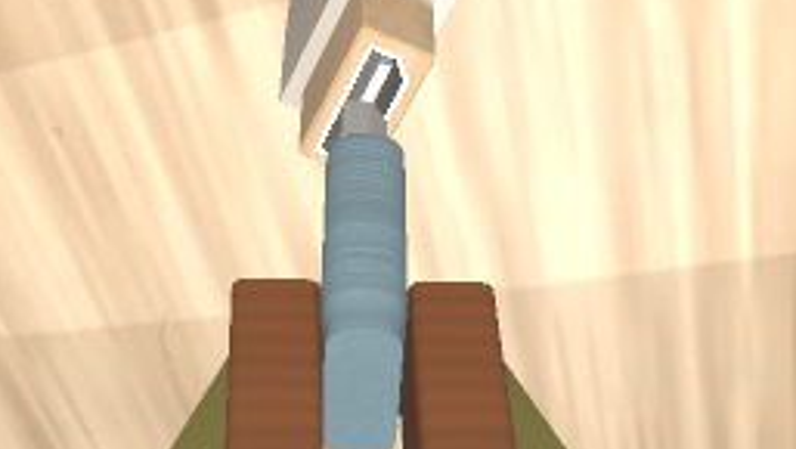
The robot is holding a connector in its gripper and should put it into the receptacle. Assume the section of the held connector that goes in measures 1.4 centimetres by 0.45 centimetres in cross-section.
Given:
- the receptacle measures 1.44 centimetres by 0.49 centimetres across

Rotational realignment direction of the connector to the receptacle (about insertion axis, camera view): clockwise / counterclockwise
clockwise
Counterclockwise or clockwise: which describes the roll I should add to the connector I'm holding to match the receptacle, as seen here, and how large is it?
Clockwise, 22°.
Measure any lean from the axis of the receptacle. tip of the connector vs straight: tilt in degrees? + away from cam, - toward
+2°
